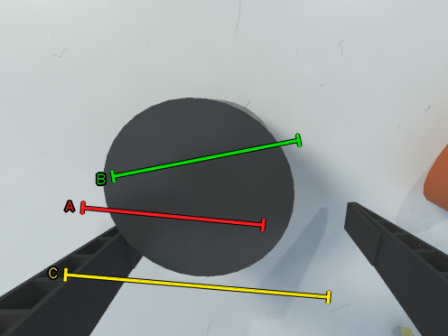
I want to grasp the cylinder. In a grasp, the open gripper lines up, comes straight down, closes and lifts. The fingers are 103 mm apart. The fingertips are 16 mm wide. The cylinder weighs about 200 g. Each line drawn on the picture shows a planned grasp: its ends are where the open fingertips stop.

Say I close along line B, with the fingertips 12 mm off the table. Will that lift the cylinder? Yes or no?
Yes
